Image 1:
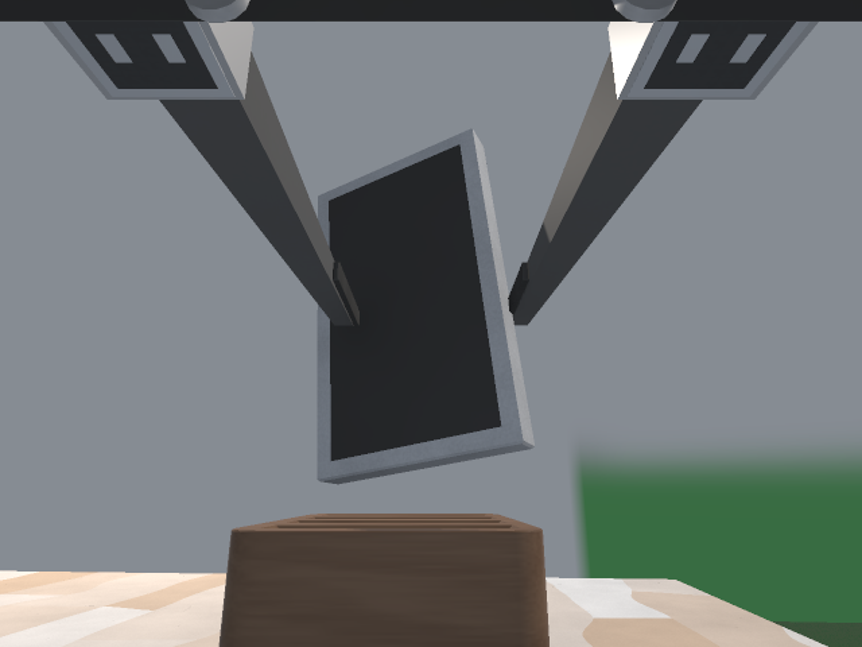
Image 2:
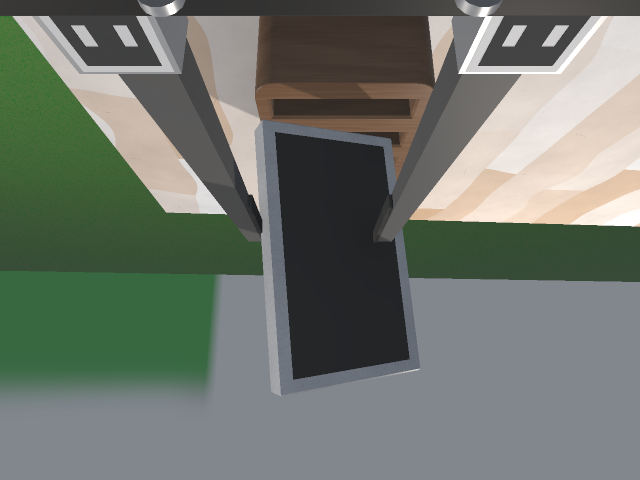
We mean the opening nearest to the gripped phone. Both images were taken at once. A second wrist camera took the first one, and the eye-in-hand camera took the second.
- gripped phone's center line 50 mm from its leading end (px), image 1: [407, 304]

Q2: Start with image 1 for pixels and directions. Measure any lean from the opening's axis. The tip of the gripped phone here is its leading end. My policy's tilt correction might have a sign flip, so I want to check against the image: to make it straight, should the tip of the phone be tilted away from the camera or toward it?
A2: The tip should be tilted away from the camera.

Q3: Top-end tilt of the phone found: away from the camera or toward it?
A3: The top end is tilted 8° away from the camera.

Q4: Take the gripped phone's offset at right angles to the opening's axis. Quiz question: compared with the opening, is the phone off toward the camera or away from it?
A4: Toward it

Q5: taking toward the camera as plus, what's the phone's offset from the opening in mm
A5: +4.6 mm
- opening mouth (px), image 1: [392, 526]
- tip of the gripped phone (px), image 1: [420, 466]
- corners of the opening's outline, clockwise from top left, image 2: [270, 100], [416, 100], [410, 117], [273, 117]
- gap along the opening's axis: 15.7 mm
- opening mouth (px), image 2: [342, 109]
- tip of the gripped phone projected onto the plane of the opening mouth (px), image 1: [420, 527]
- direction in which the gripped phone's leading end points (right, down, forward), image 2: [-0.09, -0.98, 0.17]
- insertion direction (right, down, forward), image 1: [0.00, 0.95, -0.30]
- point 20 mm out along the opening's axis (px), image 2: [343, 147]
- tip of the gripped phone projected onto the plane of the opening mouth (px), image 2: [326, 103]

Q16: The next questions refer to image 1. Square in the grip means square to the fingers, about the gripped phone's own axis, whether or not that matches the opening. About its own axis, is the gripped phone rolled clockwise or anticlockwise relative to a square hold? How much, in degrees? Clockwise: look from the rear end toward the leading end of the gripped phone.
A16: clockwise, 27 degrees
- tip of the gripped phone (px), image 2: [326, 133]

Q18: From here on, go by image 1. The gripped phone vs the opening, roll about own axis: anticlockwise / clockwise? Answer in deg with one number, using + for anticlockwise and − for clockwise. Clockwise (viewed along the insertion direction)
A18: -27
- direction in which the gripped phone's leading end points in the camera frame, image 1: [0.09, 0.90, -0.42]
